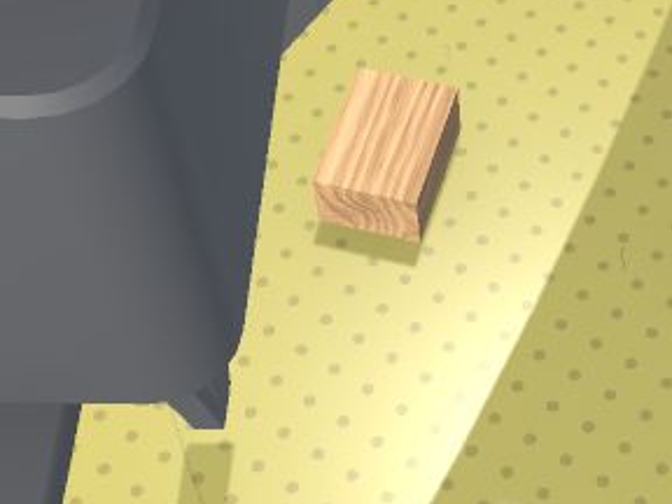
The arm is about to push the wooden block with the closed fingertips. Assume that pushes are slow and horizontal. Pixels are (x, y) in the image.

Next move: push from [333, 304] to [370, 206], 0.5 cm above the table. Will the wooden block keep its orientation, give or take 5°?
Yes.
